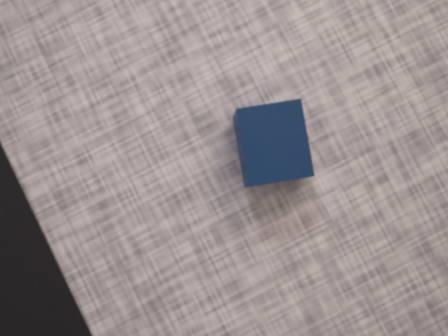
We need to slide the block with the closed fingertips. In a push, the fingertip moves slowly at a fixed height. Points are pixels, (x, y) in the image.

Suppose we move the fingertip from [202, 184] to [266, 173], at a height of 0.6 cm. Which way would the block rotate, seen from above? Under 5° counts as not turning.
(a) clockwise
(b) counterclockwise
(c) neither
b
